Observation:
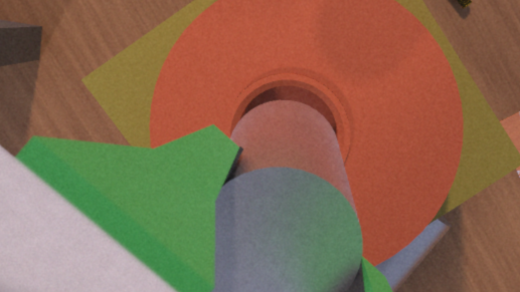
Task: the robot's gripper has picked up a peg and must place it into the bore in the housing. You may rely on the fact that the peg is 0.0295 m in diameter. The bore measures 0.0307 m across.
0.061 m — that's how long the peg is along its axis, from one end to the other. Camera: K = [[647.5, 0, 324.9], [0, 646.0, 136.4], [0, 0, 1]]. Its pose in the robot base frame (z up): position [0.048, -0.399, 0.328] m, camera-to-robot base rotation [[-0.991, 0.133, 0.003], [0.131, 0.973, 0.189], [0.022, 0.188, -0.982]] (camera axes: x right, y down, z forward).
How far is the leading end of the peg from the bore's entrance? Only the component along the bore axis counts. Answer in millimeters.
Can't tell exactly when looking along the axis: probably 18 to 38 mm. A side view would settle it.
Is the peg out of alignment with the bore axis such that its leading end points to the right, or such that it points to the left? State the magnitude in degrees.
1° left
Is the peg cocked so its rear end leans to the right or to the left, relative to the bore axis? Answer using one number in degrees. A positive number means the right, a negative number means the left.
+1
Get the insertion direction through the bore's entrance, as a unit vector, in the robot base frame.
[0.00, 0.00, -1.00]
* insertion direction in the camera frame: [-0.02, -0.19, 0.98]
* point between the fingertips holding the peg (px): (280, 222)
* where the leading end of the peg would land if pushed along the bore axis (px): (287, 136)
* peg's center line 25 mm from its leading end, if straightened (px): (279, 177)
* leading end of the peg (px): (283, 154)
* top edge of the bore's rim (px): (286, 86)
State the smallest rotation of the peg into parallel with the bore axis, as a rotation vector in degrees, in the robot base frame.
[3, 1, 0]
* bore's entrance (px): (287, 136)
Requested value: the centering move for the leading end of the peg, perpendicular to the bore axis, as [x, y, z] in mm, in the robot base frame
[-0.1, -0.1, 0.0]
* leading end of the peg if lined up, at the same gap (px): (284, 153)
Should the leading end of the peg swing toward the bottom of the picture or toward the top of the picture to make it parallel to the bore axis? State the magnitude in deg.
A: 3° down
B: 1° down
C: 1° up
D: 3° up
A
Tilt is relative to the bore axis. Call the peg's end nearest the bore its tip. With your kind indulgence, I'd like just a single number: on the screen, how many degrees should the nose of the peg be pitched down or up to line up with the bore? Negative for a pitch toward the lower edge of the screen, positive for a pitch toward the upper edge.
-3°
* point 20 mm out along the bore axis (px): (284, 150)
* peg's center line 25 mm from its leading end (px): (282, 183)
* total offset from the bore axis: 0.2 mm
